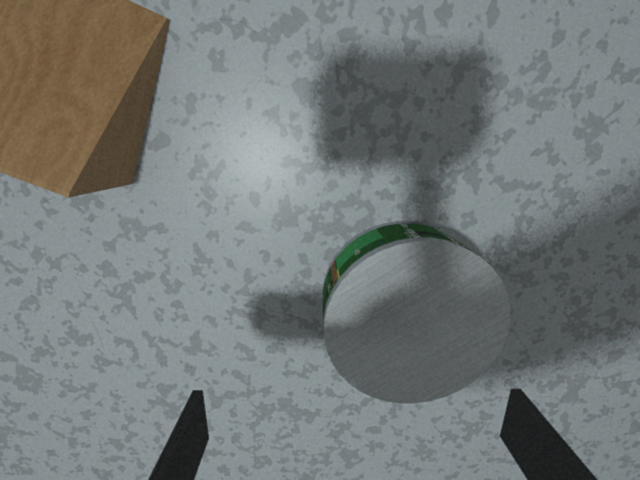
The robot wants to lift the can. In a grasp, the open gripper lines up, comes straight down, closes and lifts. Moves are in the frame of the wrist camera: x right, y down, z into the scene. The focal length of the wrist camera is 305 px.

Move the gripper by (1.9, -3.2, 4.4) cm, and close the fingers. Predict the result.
A finger hits the can on the way in.

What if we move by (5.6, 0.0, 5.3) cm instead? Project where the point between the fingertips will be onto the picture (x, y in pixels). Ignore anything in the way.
(455, 353)

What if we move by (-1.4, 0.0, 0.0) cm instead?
(314, 413)

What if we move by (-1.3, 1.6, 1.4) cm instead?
(317, 433)

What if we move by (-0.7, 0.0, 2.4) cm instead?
(331, 380)

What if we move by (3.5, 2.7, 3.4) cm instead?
(426, 429)

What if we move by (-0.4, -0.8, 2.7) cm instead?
(339, 358)
